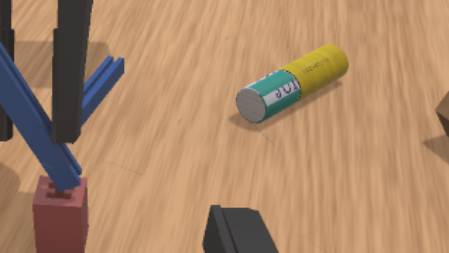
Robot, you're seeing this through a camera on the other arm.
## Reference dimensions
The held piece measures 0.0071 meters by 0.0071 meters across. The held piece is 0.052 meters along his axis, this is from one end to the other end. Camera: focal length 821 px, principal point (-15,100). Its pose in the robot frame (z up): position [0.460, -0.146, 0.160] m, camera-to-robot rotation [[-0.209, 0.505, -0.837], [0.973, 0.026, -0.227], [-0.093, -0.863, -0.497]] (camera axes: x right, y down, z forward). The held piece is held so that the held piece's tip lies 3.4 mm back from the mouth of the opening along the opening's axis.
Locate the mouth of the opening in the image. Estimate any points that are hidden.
(59,190)
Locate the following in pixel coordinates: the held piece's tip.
(71,181)
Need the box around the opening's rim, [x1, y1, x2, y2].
[46, 183, 73, 198]
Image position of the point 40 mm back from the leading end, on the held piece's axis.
(7,83)
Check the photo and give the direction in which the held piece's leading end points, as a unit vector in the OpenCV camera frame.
[0.49, 0.73, 0.48]
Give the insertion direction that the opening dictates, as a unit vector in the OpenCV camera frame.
[0.09, 0.86, 0.50]
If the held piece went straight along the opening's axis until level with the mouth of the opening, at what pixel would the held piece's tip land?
(71,190)
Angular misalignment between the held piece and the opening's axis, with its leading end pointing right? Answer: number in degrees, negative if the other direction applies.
+24.2
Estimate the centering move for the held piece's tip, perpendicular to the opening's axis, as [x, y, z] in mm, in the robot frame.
[0.3, -3.6, 0.0]
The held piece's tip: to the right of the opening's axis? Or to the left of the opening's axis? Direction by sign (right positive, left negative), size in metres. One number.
+0.004
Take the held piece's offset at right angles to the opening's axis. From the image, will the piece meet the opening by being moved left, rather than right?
Yes
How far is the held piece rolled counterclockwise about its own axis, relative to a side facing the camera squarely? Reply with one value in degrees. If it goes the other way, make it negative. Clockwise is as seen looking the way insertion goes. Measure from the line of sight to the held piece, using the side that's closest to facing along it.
-24.7
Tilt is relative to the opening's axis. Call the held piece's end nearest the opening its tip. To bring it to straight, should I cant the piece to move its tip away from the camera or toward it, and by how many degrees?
Tip toward the camera, 4.5°
